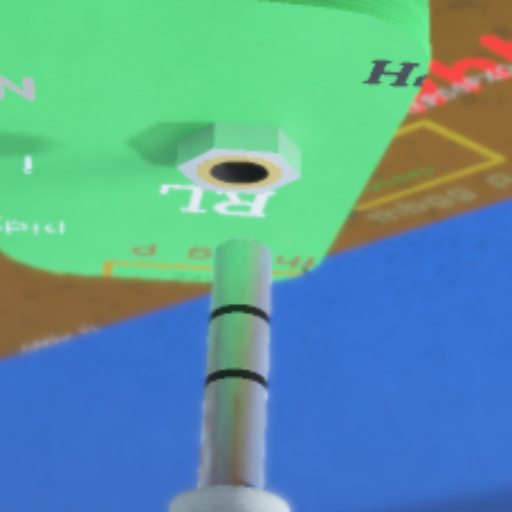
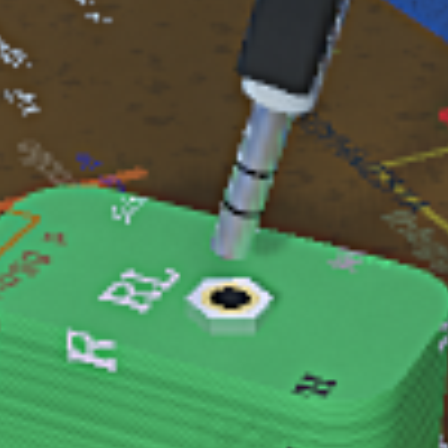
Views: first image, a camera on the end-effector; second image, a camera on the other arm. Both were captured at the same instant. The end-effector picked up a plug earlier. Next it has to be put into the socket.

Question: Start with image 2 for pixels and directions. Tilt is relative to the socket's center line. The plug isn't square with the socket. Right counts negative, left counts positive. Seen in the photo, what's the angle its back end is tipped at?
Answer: -14°

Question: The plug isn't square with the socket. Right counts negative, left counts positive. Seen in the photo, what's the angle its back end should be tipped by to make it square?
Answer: 14°

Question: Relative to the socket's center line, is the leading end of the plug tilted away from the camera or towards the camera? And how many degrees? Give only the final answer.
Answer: Away, 3°

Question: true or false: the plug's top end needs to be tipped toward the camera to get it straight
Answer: false
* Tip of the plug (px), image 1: (243, 248)
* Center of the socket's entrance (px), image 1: (239, 172)
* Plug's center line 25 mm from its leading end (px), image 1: (232, 460)
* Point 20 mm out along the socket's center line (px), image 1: (234, 346)
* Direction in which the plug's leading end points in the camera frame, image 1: [0.00, -0.83, 0.56]
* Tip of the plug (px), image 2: (227, 252)
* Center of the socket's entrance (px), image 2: (229, 298)
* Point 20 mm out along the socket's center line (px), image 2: (233, 189)
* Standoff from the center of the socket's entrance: 8.8 mm
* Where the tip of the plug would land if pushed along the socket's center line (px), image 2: (226, 299)
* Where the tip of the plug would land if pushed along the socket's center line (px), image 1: (245, 173)
